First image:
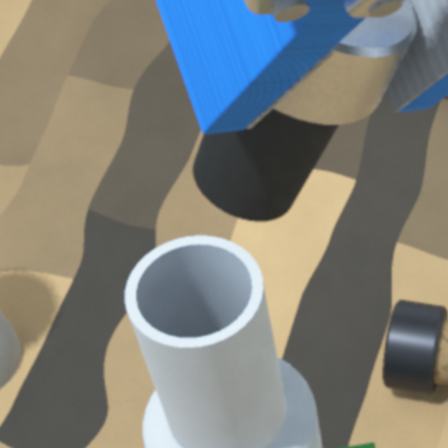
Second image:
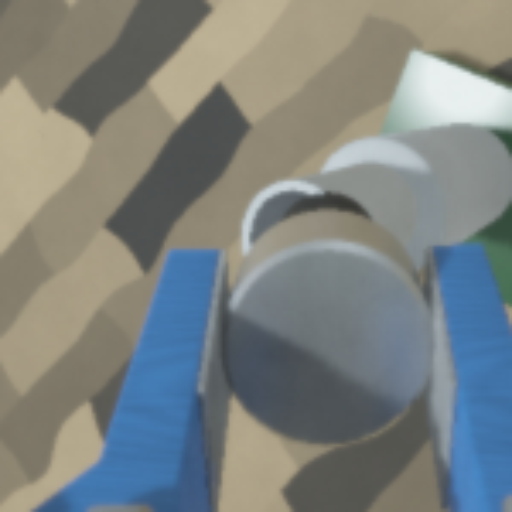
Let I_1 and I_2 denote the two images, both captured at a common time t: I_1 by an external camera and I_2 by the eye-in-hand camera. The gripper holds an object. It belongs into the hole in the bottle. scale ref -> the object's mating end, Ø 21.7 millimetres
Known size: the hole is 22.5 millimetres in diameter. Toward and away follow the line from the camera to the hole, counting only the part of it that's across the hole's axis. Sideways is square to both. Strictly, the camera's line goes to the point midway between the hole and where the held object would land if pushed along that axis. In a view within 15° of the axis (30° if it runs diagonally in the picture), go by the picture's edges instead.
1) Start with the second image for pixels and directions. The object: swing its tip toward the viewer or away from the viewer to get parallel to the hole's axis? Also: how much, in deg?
Toward, 20 degrees
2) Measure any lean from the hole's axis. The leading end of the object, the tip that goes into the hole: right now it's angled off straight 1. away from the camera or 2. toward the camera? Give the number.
1
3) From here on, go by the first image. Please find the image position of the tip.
[244, 181]
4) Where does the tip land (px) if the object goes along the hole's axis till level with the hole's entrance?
[255, 239]
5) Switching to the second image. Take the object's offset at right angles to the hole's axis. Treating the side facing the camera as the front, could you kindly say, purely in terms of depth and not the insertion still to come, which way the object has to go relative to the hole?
Toward the back
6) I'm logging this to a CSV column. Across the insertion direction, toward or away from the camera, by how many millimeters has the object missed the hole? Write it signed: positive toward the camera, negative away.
16.3
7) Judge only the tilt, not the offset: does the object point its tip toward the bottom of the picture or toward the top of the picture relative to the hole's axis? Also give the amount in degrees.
Up, 17 degrees
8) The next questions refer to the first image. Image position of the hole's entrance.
[194, 289]
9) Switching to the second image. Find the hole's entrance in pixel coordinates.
[294, 241]
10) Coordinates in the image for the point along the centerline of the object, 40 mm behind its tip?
[327, 328]
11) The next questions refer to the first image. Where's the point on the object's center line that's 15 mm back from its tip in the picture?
[270, 125]
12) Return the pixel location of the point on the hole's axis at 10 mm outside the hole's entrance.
[185, 258]
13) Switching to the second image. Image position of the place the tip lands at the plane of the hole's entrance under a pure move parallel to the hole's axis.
[360, 227]
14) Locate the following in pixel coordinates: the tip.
[326, 241]
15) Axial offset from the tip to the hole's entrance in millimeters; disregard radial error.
17.6 mm
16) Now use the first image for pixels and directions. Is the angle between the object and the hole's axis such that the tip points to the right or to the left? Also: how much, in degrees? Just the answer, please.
Left, 26 degrees
